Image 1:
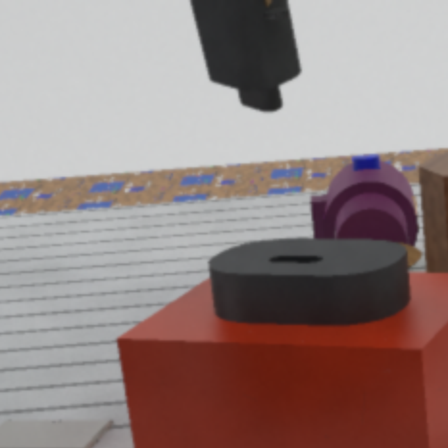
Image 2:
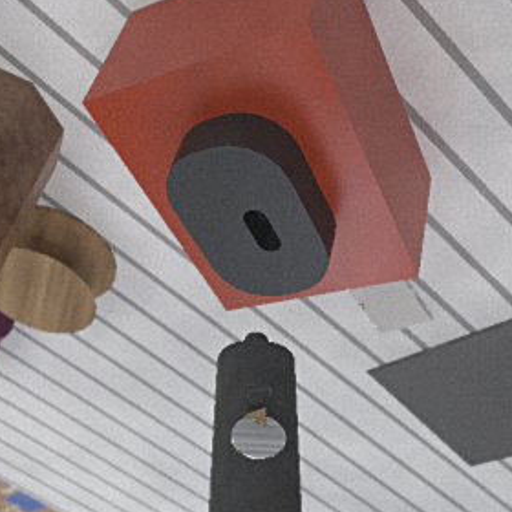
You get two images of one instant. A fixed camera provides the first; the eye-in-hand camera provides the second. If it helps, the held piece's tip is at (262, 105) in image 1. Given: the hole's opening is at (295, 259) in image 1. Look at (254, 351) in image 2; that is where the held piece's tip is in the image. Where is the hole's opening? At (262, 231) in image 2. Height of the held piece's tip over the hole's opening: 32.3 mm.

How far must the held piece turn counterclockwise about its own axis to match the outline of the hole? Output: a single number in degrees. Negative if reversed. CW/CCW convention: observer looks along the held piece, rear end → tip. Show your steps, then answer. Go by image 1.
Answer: Across its tip, its midline runs from (253, 109) to (270, 101)
Matched to the hole, that would run from (258, 109) to (266, 100)
So it's rolled about 30° clockwise
Answer: 30

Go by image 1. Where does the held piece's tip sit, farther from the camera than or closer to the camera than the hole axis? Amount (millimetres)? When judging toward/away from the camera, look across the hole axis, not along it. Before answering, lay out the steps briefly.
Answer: Image 1: tip at (262, 105), hole at (295, 259)
Image 2: tip at (254, 351), hole at (262, 231)
Let g be the gap along the axis, d the offset away from image 1's camera, and s the offset to the right in image 1
s ≈ -3.3 mm
In image 1 it looks 30.2 mm out along the axis: 0.97 g + 0.26 d = 30.2
In image 2 it looks 4.9 mm across the axis (right is positive): -0.47 d - 0.88 s = 4.9
Solving: g = 32.3 mm, d = -4.2 mm
Answer: 4.2 mm closer

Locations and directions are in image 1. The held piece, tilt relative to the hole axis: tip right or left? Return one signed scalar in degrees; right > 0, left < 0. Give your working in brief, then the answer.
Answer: Tip at (262, 105)
10 mm back along its center line: (251, 55)
If it were straight, that would be at (256, 52)
The difference has a component of 5.2 px left
At about 5.26 px/mm, that's 5.2 / 5.26 = 1.0 mm
Its rear end leans asin(1.0 / 10) = 6° that way, so its tip points right
Answer: 6

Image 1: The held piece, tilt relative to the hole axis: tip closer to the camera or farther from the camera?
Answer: Farther

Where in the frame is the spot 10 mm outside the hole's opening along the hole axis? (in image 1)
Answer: (290, 211)

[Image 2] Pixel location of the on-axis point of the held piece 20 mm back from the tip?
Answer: (254, 438)

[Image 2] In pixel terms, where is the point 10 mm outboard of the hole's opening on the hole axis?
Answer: (252, 265)

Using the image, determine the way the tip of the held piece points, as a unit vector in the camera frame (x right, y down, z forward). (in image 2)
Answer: [0.01, -0.75, 0.66]

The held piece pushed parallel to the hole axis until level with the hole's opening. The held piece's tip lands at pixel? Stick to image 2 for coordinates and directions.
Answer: (287, 230)

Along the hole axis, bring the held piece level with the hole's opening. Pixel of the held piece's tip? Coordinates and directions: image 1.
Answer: (280, 266)

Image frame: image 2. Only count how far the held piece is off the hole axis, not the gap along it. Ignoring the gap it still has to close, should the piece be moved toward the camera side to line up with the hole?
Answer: No

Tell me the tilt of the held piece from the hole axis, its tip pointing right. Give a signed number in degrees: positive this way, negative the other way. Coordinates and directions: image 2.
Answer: -10

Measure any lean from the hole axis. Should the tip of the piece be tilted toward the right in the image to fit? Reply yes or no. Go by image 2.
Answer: yes
